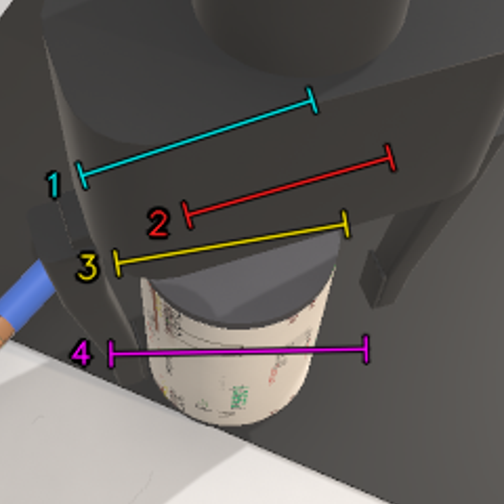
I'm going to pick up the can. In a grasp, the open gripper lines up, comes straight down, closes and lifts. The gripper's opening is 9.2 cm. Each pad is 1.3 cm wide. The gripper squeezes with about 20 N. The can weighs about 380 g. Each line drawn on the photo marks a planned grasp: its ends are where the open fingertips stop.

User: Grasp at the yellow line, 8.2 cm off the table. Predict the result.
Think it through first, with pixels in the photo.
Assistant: Open fingertips: [116, 263] and [345, 224]
Way in: clear.
The fingers overlap it by 2.8 cm from their tips.
Width at the pads: 7.2 cm
Once gripped, the pads press on it about 5° from head-on.
Weight: about 380 g
Center of mass: [232, 299], 1.1 cm horizontally from the middle of where it's gripped
The pads can hold that.
Answer: It's held firmly, and lifts cleanly.
